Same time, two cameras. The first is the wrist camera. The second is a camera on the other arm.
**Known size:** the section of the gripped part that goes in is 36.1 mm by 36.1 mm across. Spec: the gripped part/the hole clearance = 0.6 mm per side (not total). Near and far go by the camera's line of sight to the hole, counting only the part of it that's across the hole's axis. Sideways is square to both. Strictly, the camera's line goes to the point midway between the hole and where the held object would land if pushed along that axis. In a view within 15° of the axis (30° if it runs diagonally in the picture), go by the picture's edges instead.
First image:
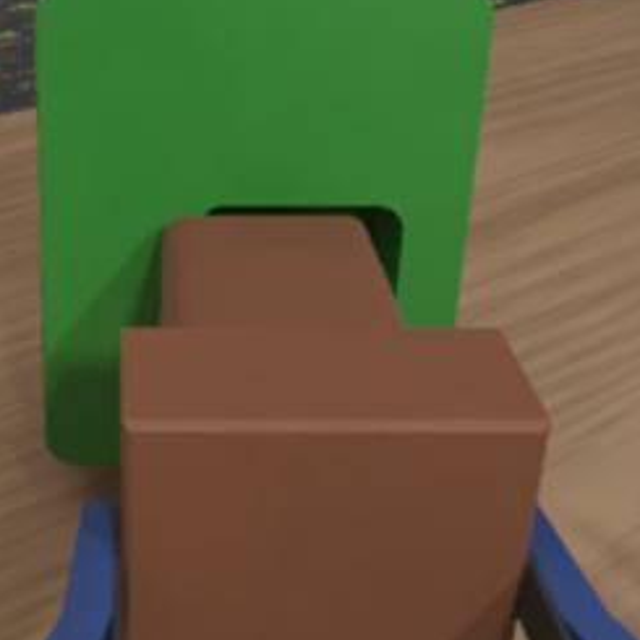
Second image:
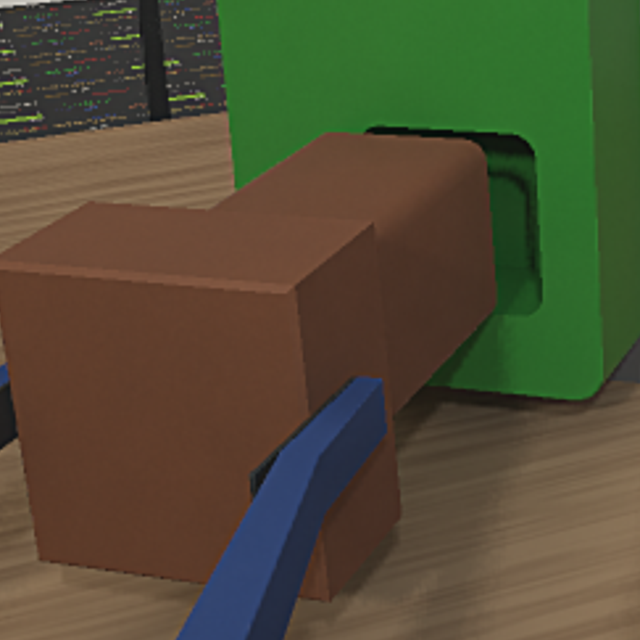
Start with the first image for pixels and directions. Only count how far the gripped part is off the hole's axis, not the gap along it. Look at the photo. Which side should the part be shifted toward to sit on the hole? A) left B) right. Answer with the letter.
B
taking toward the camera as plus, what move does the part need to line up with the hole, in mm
-2.7 mm
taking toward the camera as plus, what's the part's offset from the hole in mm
+2.7 mm
